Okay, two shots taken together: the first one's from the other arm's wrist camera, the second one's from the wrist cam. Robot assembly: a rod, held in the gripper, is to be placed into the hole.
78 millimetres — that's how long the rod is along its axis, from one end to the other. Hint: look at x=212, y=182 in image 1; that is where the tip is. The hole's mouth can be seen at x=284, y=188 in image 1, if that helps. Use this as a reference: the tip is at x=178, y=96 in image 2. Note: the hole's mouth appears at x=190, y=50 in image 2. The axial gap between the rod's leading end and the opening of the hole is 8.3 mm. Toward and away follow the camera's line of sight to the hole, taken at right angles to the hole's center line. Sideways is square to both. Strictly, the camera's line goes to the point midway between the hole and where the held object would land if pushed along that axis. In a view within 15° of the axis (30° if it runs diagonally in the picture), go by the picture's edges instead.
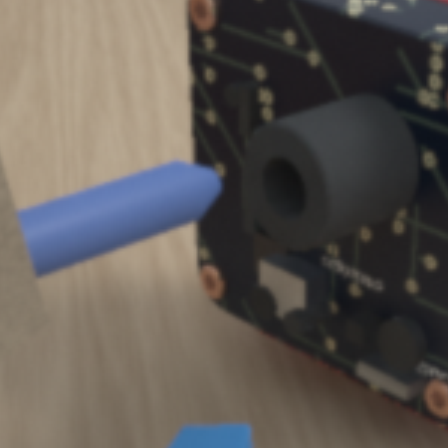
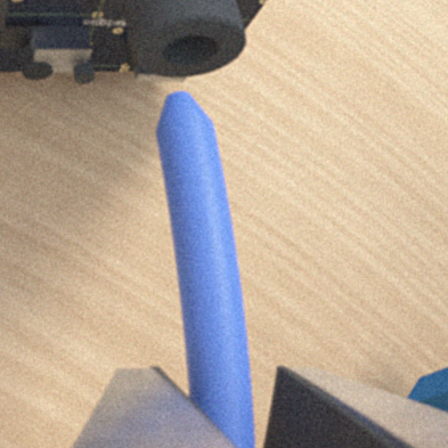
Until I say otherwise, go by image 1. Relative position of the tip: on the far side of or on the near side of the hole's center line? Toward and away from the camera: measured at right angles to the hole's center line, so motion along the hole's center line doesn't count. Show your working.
Image 1: tip at x=212, y=182, hole at x=284, y=188
Image 2: tip at x=178, y=96, hole at x=190, y=50
Let g be the gap along the axis, d the offset away from image 1's camera, and s the offset downward in image 1
s ≈ -3.6 mm
In image 1 it looks 8.2 mm out along the axis: 0.77 g + 0.64 d + 0.01 s = 8.2
In image 2 it looks -3.0 mm across the axis (right is positive): -1.0 d + 0.04 s = -3.0
Solving: g = 8.3 mm, d = 2.9 mm
So: far side
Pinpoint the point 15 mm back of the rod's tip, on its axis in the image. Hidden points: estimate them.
x=115, y=215
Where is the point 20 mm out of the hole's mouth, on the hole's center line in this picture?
x=161, y=233
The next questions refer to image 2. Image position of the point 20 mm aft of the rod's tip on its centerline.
x=204, y=248
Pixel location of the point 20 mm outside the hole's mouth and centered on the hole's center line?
x=219, y=187
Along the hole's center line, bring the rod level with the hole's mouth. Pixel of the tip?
x=165, y=42
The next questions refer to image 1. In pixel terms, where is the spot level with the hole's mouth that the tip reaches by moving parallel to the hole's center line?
x=261, y=165
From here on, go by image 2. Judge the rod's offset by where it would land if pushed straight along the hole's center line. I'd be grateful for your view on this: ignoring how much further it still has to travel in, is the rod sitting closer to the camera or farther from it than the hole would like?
closer
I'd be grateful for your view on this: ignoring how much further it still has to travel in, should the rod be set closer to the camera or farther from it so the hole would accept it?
farther
